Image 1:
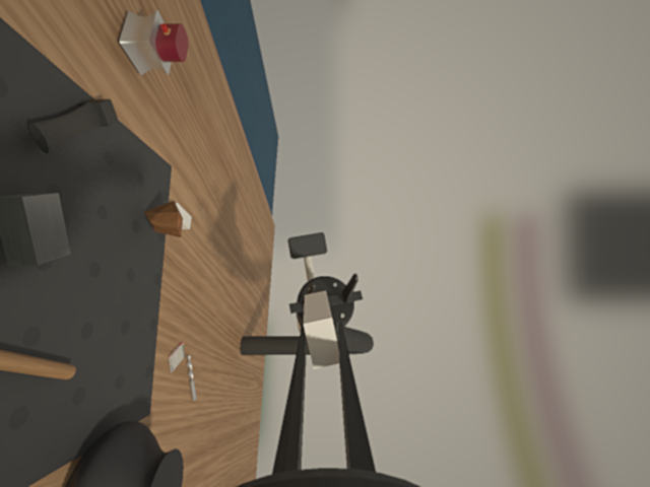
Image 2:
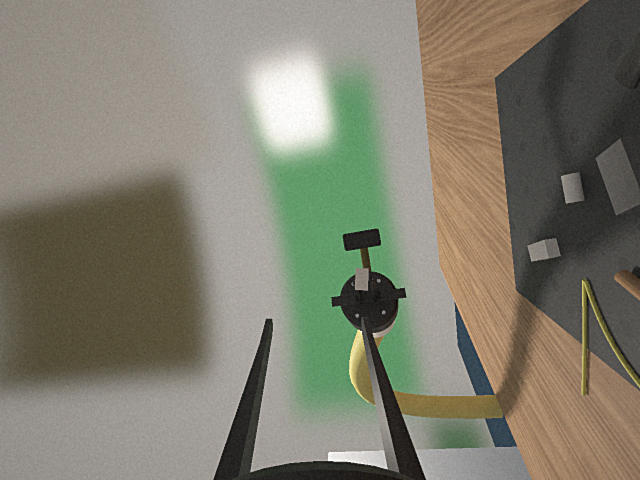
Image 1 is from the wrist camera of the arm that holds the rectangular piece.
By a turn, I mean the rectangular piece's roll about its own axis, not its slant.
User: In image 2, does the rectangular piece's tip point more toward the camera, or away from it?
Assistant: toward
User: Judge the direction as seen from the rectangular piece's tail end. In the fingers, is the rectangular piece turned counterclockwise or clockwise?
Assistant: counterclockwise
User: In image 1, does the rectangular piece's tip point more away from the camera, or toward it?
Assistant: away
